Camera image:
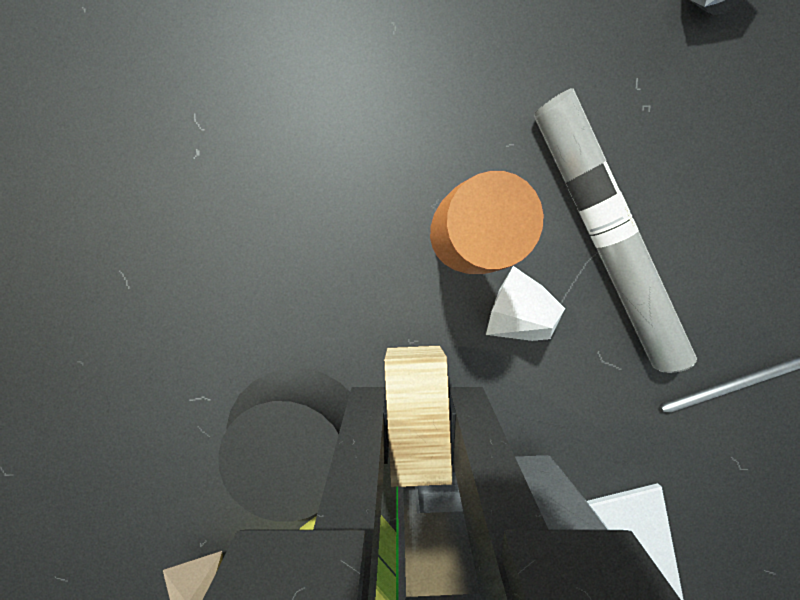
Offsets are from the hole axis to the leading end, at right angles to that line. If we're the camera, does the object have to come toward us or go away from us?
away from us
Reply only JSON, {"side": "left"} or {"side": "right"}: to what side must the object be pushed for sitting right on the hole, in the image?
{"side": "right"}
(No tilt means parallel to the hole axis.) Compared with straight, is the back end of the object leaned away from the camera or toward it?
Away from the camera
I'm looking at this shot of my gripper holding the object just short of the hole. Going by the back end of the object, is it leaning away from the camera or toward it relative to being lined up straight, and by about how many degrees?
Away from the camera, 4°
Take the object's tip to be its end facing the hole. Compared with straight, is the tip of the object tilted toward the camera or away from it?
The tip is tilted 4° toward the camera.
